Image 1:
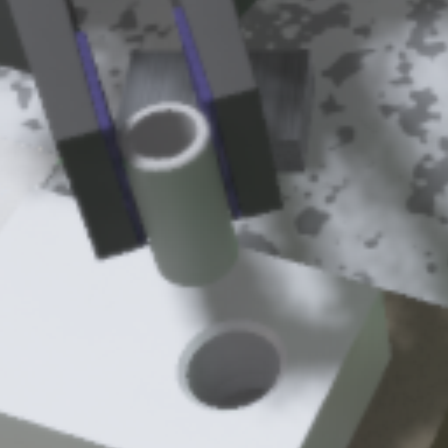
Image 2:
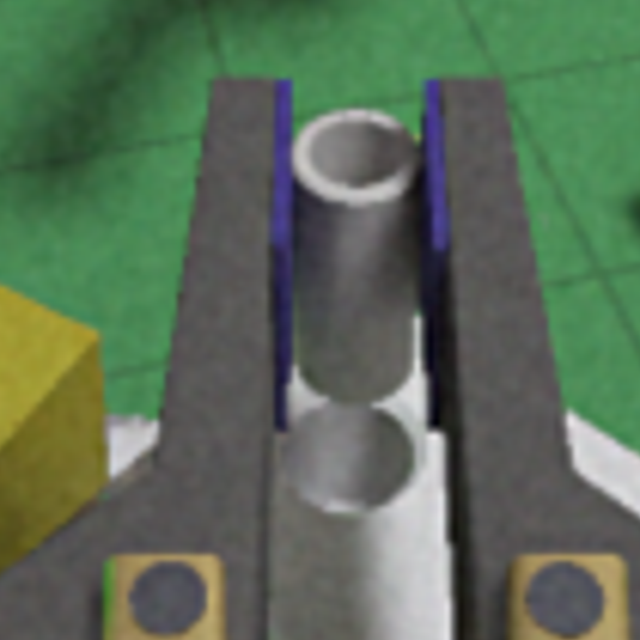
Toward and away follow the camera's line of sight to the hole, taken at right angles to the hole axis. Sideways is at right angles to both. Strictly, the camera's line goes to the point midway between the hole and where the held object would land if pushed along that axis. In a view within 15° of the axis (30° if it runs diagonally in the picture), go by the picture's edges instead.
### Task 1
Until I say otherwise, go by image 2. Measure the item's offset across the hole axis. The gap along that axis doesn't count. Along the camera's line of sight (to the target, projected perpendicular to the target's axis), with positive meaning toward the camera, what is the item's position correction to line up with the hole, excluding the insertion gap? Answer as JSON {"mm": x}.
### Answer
{"mm": -5.4}
